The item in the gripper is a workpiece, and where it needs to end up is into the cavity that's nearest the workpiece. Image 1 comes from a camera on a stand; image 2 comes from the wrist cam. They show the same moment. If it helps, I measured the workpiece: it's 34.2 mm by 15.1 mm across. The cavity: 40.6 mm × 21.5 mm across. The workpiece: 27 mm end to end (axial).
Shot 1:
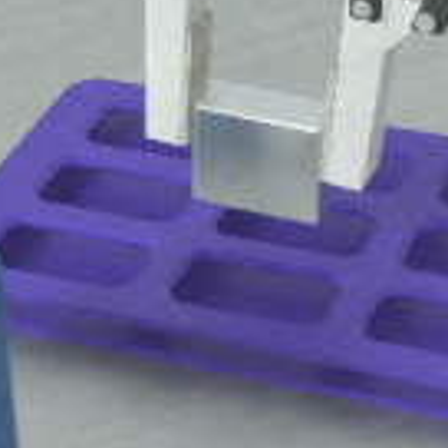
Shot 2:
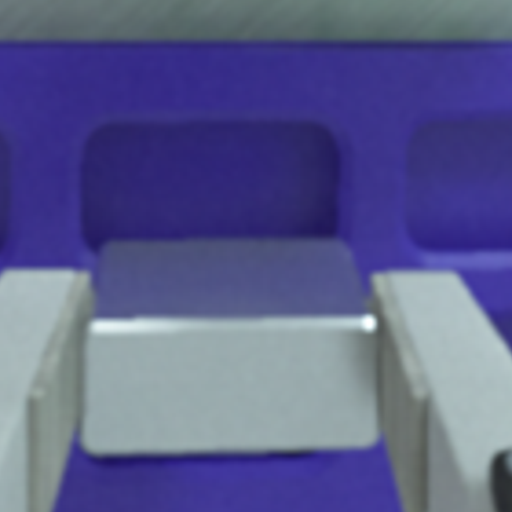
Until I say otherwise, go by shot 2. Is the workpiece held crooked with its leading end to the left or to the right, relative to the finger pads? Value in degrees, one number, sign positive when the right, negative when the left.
-3

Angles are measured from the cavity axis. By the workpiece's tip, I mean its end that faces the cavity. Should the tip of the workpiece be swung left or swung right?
It should be swung left.

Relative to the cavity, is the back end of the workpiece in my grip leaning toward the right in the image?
No

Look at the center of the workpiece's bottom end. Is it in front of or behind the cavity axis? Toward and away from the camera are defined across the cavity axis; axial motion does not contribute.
behind

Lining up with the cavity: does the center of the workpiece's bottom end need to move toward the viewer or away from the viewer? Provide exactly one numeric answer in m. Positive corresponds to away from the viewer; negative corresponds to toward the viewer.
-0.0079

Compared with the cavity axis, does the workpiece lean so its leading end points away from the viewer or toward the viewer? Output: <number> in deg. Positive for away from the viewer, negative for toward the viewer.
-1

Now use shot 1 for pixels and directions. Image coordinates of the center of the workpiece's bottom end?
[262, 199]

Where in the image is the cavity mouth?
[254, 286]

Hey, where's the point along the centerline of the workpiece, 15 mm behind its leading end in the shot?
[264, 146]

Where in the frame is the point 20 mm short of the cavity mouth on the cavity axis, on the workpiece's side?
[253, 218]

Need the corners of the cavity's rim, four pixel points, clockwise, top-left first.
[195, 249], [344, 278], [317, 324], [164, 294]

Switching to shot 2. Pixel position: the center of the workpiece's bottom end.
[224, 292]

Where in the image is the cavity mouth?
[212, 192]

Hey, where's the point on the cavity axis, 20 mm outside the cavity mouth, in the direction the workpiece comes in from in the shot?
[221, 232]

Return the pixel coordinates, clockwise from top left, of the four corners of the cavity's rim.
[81, 124], [341, 122], [339, 258], [79, 263]

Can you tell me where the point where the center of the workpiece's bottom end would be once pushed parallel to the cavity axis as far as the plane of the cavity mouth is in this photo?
[213, 243]

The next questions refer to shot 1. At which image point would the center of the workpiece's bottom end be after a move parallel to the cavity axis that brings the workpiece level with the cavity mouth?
[264, 269]
